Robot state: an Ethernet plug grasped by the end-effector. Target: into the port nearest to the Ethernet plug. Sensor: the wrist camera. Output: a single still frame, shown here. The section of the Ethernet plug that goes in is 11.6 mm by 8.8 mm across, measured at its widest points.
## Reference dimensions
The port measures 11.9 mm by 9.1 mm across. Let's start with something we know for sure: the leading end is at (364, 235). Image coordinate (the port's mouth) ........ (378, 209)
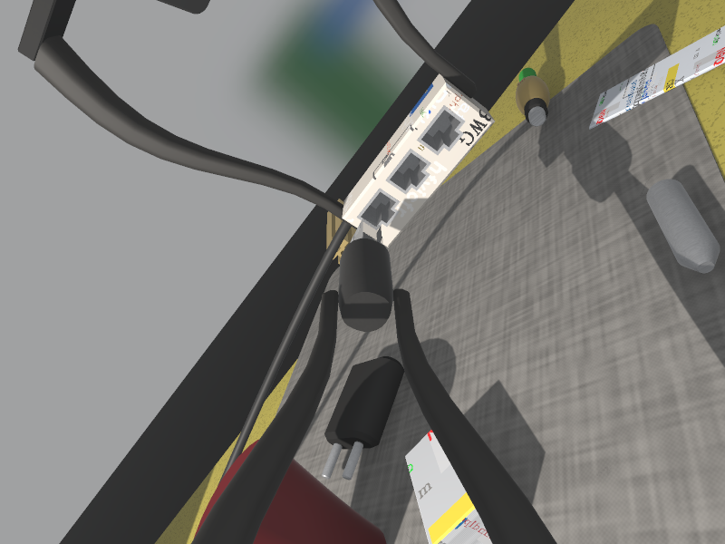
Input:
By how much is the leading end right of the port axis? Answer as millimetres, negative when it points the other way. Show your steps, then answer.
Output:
Leading end at (364, 235), port at (378, 209)
Gap along the axis ≈ 14.3 mm
Pushed straight in, it lands at (364, 216)
Its miss has a component of 13.2 px left
Scale that way ≈ 2.81 px/mm
Offset = 13.2 / 2.81 = 4.7 mm
Answer: -4.7

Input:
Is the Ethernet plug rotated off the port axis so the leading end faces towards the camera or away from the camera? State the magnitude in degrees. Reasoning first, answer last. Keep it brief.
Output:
If it were straight, the Ethernet plug would be seen about 28° from end-on
It's seen about 29° from end-on
Its tail end leans 29 - 28 = 1° away from the camera, so its leading end points towards the camera
Answer: 1 deg towards

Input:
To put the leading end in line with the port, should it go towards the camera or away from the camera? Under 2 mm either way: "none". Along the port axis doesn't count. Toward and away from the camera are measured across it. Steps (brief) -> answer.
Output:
Leading end at (364, 235), port at (378, 209)
Gap along the axis ≈ 14.3 mm
Pushed straight in, it lands at (364, 216)
Its miss has a component of 6.9 px away from the camera
Scale that way ≈ 2.54 px/mm
Offset = 6.9 / 2.54 = 2.7 mm
Answer: Towards

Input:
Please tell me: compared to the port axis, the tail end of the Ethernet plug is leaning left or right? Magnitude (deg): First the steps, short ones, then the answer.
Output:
Leading end at (364, 235)
30 mm back along its center line: (365, 287)
If it were straight, that would be at (362, 285)
The difference has a component of 2.7 px right
At about 3.5 px/mm, that's 2.7 / 3.5 = 0.8 mm
Its tail end leans asin(0.8 / 30) = 2° that way, so its leading end points left
Answer: 2 deg right

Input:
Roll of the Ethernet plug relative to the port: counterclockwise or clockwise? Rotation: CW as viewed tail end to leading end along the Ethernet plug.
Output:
Counterclockwise

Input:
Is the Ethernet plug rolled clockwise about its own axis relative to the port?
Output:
No

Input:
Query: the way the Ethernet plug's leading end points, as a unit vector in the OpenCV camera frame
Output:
[-0.01, -0.55, 0.83]
